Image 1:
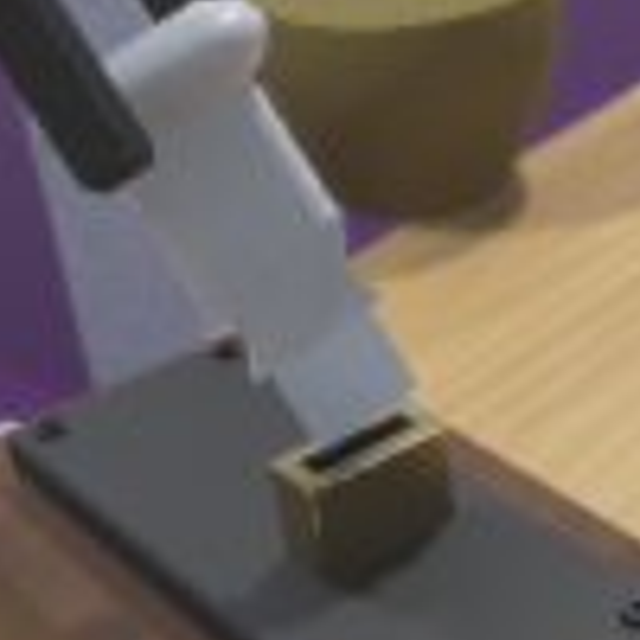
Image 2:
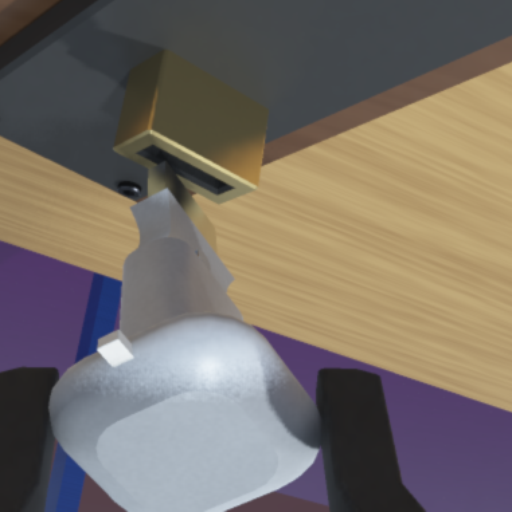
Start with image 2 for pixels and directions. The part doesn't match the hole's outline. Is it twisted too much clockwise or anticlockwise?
clockwise
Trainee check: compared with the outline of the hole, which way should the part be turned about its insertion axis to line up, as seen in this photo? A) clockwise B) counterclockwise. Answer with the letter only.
B
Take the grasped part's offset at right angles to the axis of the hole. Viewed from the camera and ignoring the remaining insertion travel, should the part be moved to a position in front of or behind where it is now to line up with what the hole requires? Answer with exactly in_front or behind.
in_front
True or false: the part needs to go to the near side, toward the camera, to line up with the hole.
True
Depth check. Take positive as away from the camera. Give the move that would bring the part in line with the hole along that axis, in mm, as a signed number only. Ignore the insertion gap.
-1.9
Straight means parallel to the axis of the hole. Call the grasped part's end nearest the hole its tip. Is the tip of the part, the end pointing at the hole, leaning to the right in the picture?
No
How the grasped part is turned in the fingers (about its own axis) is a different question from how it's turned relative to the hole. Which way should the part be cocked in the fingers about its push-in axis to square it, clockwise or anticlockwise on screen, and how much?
clockwise, 31.3°
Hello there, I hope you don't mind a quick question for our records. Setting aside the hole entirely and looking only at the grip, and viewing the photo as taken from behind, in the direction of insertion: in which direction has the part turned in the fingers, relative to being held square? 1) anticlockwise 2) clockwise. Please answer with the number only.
1
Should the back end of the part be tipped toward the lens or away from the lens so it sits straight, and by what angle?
Away from the lens, 30.2°
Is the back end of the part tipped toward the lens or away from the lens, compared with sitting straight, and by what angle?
Toward the lens, 30.2°
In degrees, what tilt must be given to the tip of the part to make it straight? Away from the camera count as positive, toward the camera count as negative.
-30.2°
